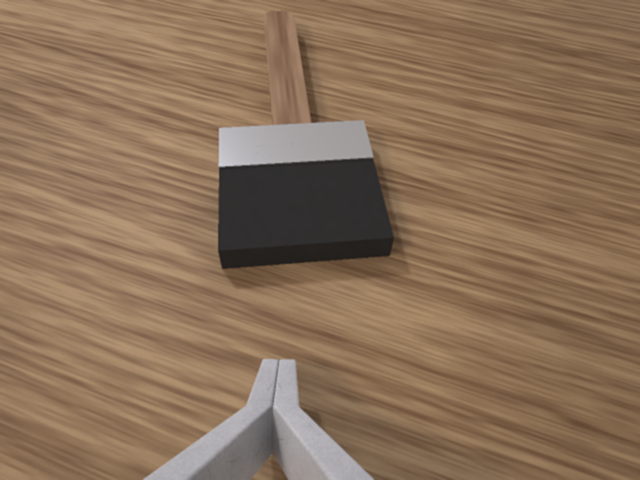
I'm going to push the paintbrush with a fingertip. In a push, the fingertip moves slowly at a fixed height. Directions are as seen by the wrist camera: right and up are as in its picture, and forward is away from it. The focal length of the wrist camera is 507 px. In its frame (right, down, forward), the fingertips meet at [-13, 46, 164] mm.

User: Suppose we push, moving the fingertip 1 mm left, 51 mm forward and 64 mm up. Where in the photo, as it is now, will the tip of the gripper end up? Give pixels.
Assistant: [285, 197]

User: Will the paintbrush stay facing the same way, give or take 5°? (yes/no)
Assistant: yes

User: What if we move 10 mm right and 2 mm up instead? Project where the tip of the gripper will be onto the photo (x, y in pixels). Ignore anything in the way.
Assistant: [310, 374]
